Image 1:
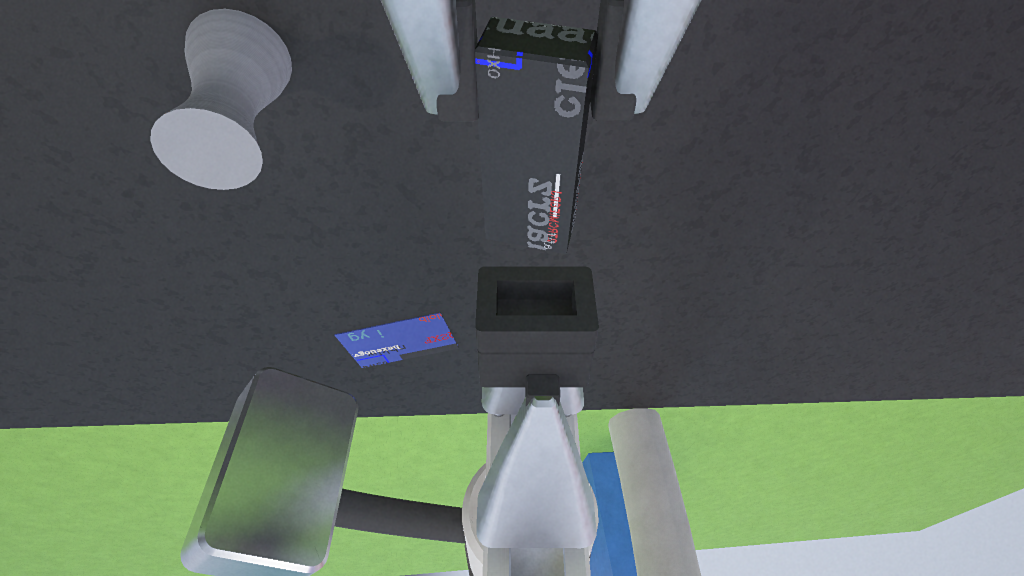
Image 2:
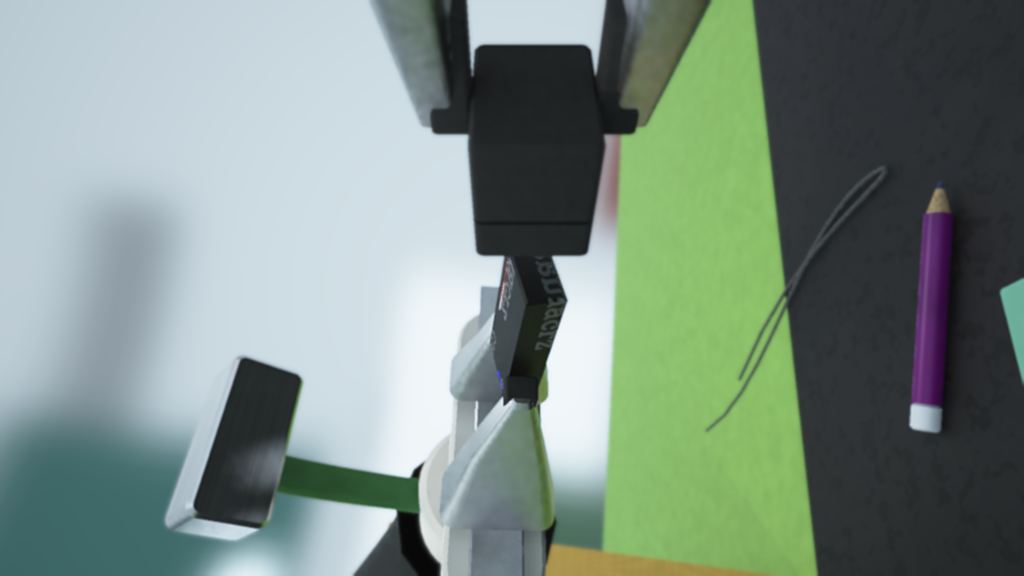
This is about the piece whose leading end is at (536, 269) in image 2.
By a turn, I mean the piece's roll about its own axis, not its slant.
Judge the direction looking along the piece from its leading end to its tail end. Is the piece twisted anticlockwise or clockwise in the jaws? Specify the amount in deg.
anticlockwise, 14°
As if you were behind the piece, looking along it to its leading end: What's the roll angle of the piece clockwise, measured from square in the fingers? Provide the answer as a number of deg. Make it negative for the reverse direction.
14
